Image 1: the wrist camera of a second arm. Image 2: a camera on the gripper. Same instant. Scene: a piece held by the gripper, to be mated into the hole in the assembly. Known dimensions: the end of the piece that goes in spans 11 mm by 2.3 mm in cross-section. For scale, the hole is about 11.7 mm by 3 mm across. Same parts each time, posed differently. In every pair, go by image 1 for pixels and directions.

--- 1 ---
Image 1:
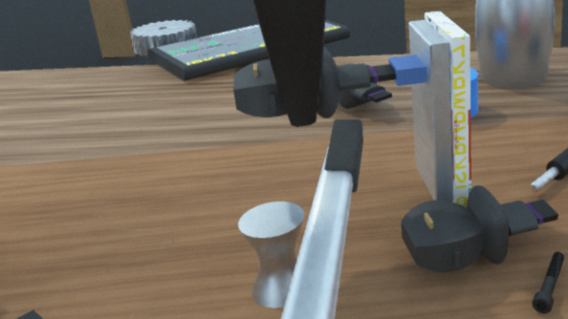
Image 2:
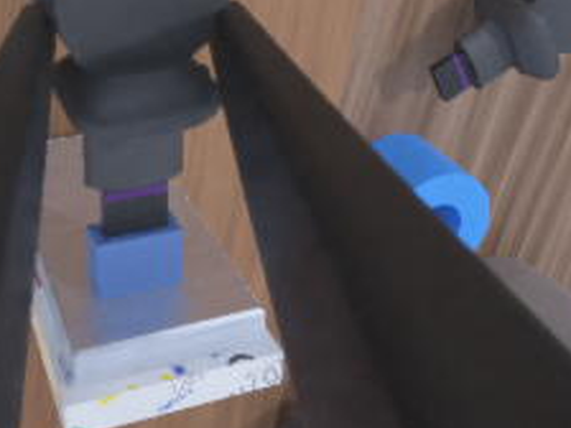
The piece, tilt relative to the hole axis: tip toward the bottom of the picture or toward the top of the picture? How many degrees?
0°
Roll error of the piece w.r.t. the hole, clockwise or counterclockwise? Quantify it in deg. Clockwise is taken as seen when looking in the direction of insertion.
0°
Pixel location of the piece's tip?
[392, 71]
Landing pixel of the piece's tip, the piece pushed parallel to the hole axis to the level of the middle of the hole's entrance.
[392, 71]

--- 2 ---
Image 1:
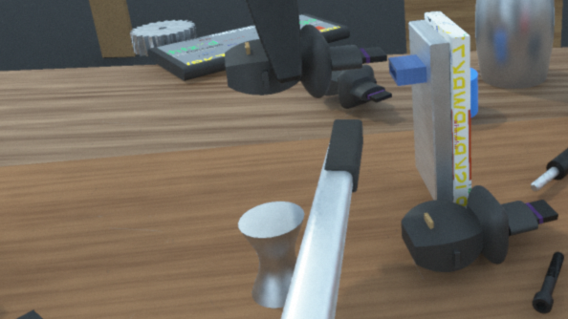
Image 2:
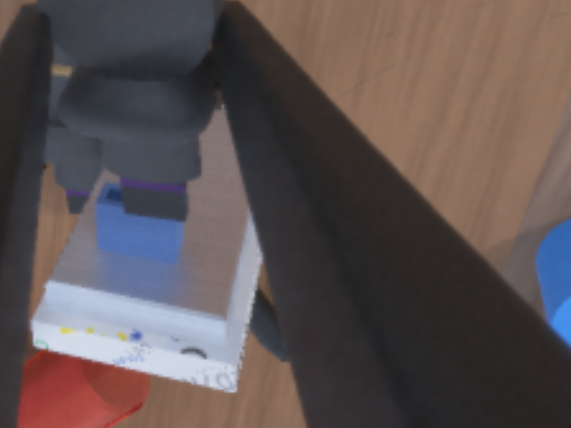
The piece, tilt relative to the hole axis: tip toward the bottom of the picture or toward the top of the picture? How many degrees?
Down, 1°
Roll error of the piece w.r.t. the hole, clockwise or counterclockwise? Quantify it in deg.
0°
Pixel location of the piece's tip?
[383, 53]
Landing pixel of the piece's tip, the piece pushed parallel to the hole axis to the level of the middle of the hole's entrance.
[389, 53]
